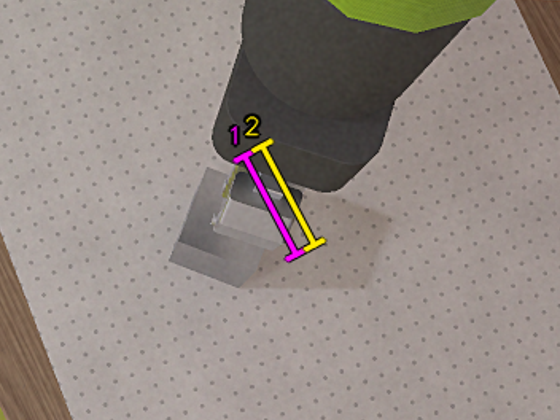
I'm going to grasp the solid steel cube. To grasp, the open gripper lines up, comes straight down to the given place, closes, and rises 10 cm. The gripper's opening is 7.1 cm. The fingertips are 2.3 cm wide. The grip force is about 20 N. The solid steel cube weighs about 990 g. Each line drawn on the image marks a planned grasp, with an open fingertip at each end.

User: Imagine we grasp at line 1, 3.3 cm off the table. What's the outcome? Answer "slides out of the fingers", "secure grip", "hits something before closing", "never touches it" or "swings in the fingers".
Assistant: slides out of the fingers
